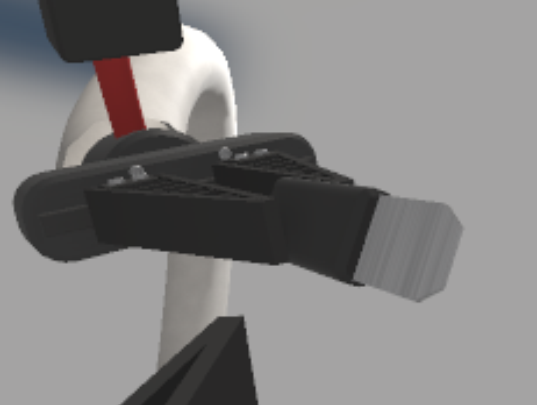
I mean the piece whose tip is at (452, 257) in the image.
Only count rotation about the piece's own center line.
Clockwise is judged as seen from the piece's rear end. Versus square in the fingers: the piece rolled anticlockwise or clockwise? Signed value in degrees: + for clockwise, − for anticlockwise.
-32
